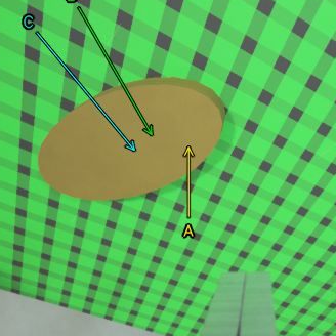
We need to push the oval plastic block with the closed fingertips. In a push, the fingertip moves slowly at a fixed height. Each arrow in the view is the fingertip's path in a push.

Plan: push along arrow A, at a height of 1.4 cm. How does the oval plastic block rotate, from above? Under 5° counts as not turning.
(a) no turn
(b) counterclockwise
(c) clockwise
b
